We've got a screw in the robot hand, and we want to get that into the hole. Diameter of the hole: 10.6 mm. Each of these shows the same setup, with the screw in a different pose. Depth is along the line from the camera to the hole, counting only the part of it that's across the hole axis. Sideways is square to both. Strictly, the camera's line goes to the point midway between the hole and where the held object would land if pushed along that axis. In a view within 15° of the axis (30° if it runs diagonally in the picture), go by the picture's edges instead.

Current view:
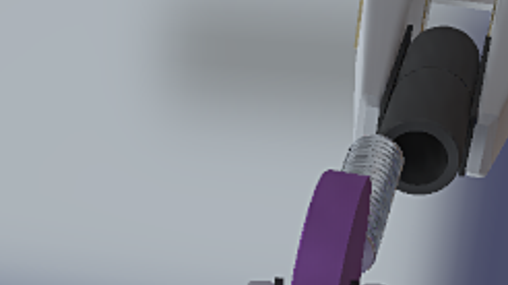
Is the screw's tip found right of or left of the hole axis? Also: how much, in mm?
left, 7 mm
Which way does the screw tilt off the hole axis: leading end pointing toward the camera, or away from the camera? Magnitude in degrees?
toward, 2°
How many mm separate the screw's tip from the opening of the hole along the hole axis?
2 mm

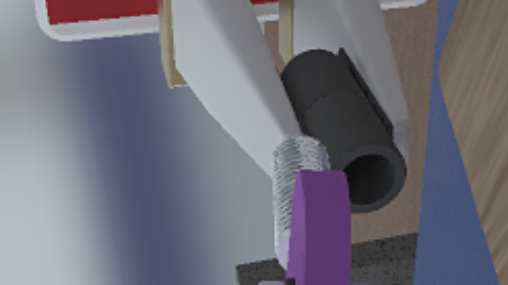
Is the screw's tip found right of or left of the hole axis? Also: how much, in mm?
left, 9 mm
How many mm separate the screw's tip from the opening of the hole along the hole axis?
2 mm

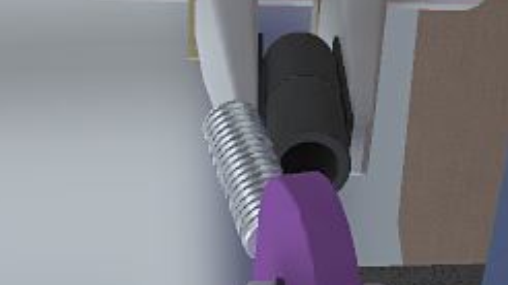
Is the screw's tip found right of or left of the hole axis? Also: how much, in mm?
left, 13 mm
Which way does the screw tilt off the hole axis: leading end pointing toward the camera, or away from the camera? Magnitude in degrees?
toward, 12°
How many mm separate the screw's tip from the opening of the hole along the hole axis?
2 mm

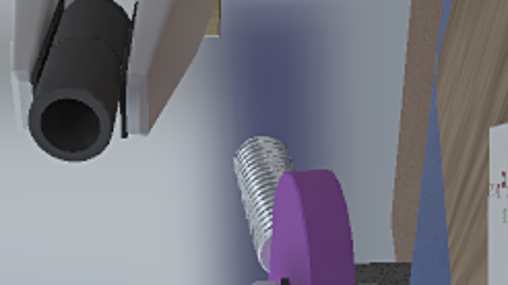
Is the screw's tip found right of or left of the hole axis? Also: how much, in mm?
right, 34 mm
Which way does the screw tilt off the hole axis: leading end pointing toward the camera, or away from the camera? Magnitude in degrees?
away, 1°
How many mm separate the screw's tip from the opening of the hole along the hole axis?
4 mm
